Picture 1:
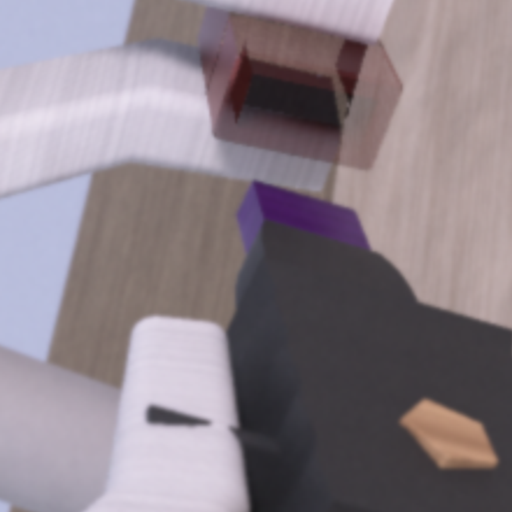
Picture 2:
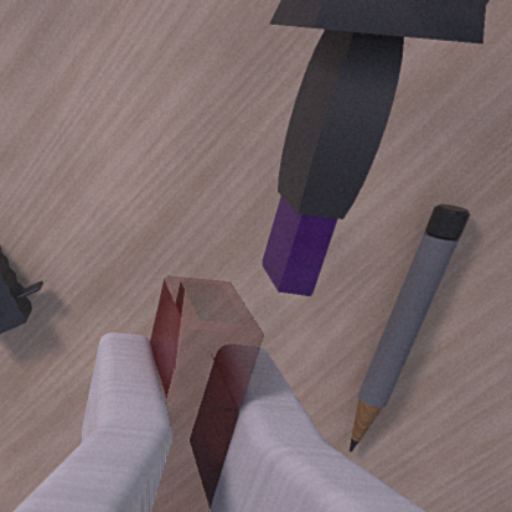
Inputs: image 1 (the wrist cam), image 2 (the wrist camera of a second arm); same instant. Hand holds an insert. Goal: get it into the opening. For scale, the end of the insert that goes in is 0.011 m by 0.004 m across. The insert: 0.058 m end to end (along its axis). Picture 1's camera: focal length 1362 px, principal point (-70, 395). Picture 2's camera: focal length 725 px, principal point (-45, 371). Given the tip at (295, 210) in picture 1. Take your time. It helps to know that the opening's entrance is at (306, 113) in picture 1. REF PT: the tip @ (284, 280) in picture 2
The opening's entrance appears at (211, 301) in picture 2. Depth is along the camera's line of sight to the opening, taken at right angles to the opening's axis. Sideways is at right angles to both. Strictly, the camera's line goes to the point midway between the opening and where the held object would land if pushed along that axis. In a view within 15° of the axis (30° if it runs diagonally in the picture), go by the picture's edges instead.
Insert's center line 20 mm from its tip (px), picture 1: (329, 315)
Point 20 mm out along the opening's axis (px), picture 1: (334, 201)
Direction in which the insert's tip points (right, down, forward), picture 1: [0.07, -0.57, 0.82]
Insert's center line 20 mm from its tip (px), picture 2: (335, 116)
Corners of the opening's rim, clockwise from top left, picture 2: (180, 280), (221, 284), (245, 324), (199, 320)
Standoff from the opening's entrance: 3.3 mm
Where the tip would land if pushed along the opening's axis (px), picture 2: (277, 303)
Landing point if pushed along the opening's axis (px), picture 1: (291, 196)
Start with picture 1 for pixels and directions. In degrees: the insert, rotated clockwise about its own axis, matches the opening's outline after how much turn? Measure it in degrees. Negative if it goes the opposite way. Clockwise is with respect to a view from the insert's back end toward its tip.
-6
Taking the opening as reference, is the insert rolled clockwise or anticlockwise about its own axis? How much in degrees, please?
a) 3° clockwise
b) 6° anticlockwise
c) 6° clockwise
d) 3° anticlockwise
c
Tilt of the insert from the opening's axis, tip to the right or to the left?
Left
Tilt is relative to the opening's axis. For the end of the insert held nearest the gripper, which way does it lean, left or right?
right
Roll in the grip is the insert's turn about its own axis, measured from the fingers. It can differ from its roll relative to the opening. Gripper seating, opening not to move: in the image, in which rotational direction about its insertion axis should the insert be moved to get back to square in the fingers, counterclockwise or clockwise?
Counterclockwise
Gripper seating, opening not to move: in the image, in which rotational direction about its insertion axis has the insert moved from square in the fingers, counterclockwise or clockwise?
Clockwise
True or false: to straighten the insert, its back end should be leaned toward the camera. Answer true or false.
true
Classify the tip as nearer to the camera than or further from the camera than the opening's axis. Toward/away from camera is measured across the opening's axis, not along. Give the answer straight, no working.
Further
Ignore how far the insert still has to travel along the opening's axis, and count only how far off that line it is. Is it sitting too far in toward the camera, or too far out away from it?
Too far out away from it
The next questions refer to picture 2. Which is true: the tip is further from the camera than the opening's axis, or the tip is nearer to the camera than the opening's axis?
Further
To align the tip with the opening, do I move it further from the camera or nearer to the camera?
Nearer
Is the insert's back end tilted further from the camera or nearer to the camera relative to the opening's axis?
Further
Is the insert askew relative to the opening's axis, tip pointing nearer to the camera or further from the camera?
Nearer
